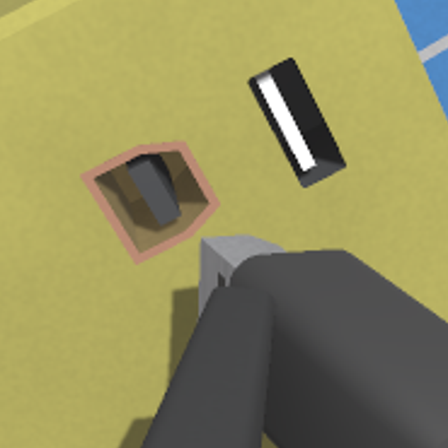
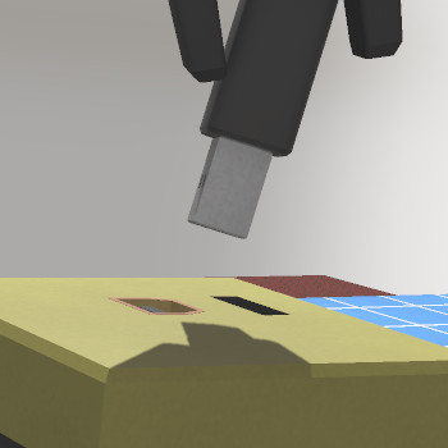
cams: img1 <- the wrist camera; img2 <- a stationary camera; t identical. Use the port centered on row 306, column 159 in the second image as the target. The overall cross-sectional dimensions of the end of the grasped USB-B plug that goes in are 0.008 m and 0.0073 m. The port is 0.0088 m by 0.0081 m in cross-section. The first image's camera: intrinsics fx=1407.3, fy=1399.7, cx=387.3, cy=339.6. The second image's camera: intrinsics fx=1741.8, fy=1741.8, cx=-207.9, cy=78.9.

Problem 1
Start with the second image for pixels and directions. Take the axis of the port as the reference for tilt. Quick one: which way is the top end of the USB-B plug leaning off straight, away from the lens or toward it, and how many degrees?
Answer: Away from the lens, 9°
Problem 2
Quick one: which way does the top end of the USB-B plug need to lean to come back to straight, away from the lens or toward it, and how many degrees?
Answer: Toward the lens, 9°
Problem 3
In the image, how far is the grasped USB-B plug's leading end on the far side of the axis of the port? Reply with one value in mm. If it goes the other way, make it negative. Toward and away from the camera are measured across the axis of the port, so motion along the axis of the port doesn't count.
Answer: -2.1
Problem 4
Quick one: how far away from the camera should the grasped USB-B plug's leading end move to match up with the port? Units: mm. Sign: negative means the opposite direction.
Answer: 2.1
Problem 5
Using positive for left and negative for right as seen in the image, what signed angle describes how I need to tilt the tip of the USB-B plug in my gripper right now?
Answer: -11°
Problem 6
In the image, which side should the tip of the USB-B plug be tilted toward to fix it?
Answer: Right
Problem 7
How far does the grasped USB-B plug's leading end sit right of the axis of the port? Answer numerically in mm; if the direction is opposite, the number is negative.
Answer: 6.5
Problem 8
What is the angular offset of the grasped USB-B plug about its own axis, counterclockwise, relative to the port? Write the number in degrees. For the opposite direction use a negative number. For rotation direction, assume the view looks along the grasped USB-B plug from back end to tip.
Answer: -31
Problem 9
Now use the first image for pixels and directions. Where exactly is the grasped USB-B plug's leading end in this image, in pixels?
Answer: (237, 277)
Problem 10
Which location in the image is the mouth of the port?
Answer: (155, 196)
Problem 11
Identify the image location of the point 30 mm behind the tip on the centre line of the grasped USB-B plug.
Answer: (389, 413)
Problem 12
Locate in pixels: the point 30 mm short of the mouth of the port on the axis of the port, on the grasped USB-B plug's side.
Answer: (192, 355)
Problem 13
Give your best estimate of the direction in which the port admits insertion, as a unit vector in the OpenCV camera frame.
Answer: [-0.23, -0.48, 0.85]
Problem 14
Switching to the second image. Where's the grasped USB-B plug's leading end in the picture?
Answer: (216, 230)
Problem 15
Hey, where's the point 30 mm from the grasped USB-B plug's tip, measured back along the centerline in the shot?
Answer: (283, 15)
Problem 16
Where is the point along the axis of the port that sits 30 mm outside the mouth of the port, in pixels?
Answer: (180, 85)
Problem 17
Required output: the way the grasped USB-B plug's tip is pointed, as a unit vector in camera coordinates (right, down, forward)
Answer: [-0.30, 0.95, -0.03]
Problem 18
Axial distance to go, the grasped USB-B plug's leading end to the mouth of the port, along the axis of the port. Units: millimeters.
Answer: 11.3 mm
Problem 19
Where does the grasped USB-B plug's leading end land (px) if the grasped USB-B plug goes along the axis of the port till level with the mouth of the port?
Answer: (208, 314)
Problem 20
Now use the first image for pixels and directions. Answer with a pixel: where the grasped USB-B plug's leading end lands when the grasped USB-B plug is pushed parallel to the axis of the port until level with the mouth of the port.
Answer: (220, 224)
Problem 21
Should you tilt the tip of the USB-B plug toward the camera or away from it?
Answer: toward
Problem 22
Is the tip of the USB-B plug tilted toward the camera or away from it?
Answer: away
